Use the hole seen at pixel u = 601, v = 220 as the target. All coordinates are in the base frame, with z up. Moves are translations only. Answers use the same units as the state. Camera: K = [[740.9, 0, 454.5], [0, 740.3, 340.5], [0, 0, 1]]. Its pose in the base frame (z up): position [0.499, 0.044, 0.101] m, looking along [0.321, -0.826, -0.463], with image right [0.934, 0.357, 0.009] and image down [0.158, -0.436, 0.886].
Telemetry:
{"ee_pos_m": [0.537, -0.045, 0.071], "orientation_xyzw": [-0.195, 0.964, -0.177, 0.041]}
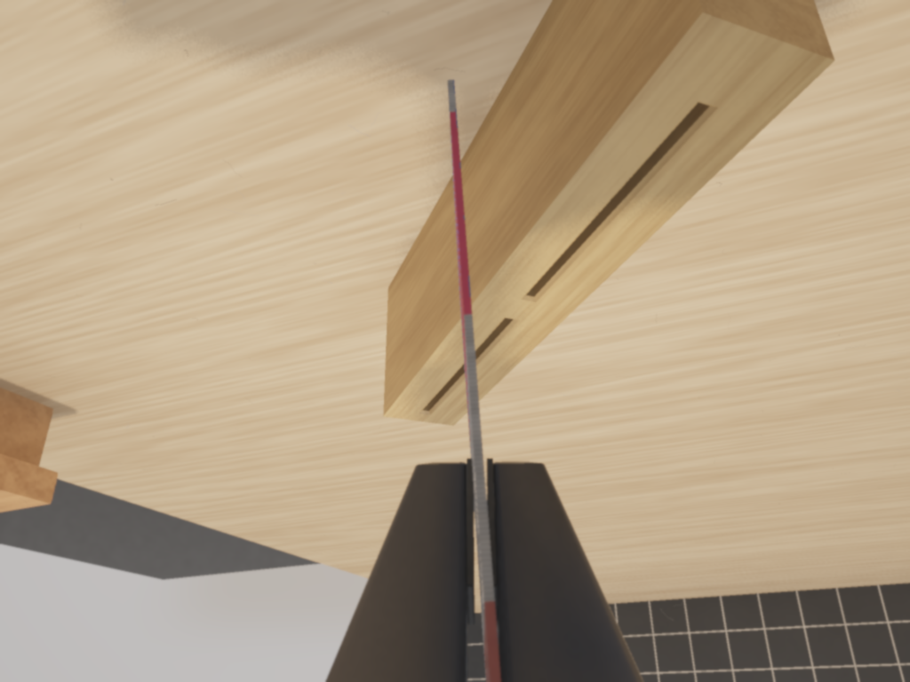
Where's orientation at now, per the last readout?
[-0.195, 0.964, -0.177, 0.041]
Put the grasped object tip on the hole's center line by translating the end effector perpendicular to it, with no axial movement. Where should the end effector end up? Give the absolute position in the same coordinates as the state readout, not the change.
[0.562, -0.043, 0.071]
